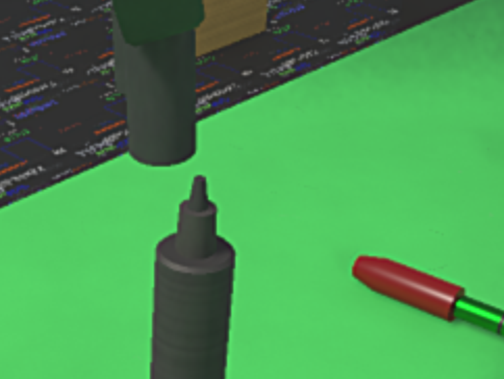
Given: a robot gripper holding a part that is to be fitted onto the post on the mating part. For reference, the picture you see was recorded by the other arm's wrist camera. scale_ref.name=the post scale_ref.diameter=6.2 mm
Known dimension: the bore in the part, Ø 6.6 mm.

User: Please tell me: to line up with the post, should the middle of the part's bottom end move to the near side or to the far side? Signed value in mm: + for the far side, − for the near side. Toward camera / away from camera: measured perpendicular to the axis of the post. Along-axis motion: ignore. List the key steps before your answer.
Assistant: Leading end at (162,151), post at (199,178)
Gap along the axis ≈ 0.9 mm
Pushed straight on, it lands at (162,157)
Its miss has a component of 19.0 px to the far side
Scale that way ≈ 3.13 px/mm
Offset = 19.0 / 3.13 = 6.1 mm
Answer: -6.1
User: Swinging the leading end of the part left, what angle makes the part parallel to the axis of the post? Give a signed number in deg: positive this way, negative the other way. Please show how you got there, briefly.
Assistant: Leading end at (162,151)
10 mm back along its center line: (160,91)
If it were straight, that would be at (165,90)
The difference has a component of 4.4 px left
At about 6.87 px/mm, that's 4.4 / 6.87 = 0.6 mm
Its rear end leans asin(0.6 / 10) = 3° that way, so its leading end points right
Answer: 3
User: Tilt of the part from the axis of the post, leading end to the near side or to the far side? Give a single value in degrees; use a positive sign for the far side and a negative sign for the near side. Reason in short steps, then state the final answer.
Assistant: If it were straight, the part would be seen about 63° from end-on
It's seen about 63° from end-on
Its rear end leans 63 - 63 = 0°
Answer: 0
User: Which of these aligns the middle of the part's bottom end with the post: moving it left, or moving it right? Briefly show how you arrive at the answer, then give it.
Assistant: Leading end at (162,151), post at (199,178)
Gap along the axis ≈ 0.9 mm
Pushed straight on, it lands at (162,157)
Its miss has a component of 38.6 px left
Scale that way ≈ 6.77 px/mm
Offset = 38.6 / 6.77 = 5.7 mm
Answer: right
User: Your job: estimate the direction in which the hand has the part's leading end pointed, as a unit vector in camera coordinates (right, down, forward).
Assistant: [0.08, 0.85, 0.52]
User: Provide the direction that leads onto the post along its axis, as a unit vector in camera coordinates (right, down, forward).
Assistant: [0.02, 0.86, 0.52]
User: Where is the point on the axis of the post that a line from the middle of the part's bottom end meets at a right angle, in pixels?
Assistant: (200,172)
